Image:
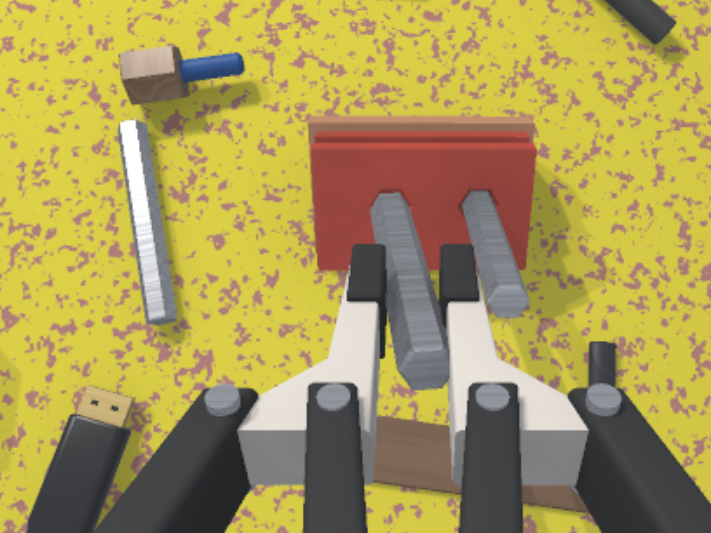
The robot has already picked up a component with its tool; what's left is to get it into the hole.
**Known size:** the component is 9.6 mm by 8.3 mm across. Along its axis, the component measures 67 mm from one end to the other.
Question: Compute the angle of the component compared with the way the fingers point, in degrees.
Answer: 12°
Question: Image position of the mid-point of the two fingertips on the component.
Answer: (413, 275)
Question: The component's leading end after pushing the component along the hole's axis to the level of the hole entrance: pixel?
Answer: (389, 167)
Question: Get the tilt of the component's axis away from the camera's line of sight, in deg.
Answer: 22°
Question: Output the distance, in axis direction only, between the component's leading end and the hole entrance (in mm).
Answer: 30.6 mm
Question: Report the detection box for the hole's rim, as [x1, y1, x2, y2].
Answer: [374, 192, 408, 221]
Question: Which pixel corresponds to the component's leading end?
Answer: (389, 208)
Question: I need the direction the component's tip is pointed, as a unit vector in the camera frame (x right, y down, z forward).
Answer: [-0.12, -0.46, 0.88]
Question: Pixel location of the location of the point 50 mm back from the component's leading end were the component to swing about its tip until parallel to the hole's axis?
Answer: (390, 314)
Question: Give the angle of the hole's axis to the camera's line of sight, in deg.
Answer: 22°
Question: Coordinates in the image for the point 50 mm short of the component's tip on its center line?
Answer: (414, 313)
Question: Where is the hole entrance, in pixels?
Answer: (391, 206)
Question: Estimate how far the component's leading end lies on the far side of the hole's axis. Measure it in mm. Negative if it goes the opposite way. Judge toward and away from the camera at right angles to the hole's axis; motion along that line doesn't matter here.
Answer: -11.8
